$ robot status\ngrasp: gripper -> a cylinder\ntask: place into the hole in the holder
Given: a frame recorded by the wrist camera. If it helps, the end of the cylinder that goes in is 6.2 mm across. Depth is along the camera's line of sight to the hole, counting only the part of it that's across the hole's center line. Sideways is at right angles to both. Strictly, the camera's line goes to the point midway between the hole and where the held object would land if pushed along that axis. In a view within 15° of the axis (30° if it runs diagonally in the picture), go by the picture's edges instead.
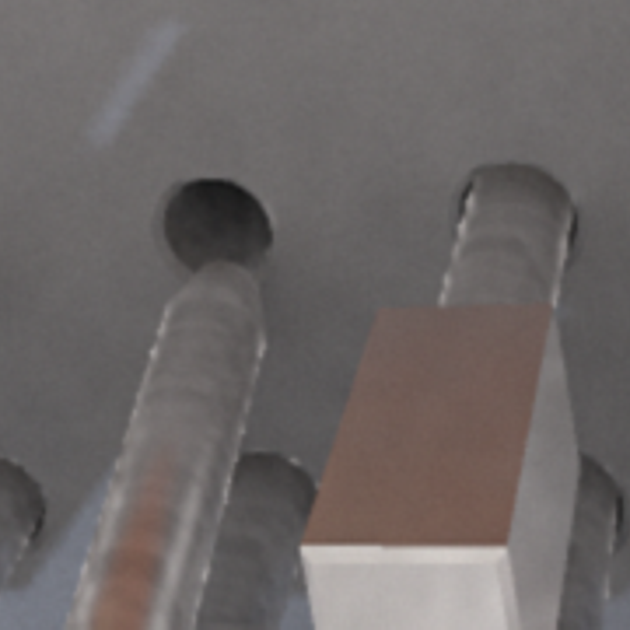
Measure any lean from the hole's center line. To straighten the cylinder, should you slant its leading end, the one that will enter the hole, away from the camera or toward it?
away
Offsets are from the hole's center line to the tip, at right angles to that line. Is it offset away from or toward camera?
Away
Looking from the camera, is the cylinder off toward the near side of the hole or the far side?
Far side
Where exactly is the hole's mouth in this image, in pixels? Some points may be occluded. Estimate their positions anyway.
x=215, y=233
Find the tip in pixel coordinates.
x=225, y=290
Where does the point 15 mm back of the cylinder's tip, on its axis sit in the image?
x=181, y=446
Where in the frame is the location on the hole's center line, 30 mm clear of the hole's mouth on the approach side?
x=90, y=493
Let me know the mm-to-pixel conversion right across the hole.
16.1
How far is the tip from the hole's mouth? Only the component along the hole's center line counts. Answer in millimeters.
3.5 mm
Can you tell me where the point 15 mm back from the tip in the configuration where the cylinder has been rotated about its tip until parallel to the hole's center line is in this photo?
x=168, y=415
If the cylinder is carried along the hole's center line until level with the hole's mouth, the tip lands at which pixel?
x=237, y=263
